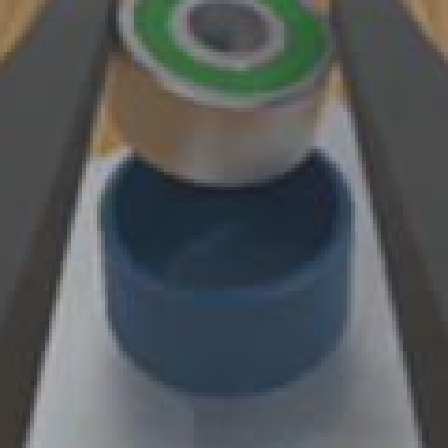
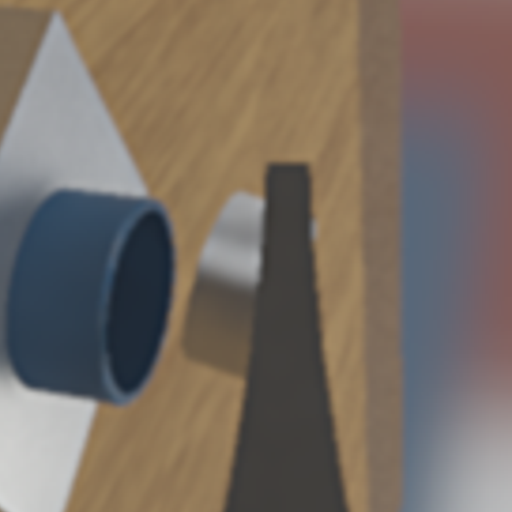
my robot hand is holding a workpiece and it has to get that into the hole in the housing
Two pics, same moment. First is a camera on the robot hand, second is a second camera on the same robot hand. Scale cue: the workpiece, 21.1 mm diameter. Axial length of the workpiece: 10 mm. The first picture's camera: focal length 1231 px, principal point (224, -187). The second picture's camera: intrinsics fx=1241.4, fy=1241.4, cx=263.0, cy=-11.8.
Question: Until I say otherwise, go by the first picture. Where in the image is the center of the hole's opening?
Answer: (225, 201)

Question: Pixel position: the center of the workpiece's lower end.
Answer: (212, 102)

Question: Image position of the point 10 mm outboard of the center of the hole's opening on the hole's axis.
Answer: (223, 118)

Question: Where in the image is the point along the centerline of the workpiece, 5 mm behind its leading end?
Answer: (220, 63)

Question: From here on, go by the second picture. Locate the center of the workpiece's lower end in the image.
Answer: (215, 275)

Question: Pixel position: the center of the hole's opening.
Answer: (142, 300)

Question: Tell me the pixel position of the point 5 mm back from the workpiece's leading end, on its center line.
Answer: (253, 288)

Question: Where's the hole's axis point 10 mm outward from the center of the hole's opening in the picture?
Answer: (220, 311)

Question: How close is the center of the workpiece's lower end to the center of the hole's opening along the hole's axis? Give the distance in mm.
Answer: 7.9 mm

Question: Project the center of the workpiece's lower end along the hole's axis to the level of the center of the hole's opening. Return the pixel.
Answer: (155, 267)

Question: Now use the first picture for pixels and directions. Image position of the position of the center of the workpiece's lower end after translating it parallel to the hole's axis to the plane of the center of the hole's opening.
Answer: (214, 165)

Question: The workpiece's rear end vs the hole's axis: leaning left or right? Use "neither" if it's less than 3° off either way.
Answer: Right

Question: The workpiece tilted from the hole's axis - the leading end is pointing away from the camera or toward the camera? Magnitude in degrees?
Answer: Away, 4°

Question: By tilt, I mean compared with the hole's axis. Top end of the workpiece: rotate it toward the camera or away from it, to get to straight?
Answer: Away

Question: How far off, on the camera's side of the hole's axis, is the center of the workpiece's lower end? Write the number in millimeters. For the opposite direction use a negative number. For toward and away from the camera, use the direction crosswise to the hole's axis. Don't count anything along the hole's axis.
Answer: -5.0

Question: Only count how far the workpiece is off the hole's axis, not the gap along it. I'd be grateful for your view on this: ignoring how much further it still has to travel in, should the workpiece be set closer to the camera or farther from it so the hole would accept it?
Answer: closer
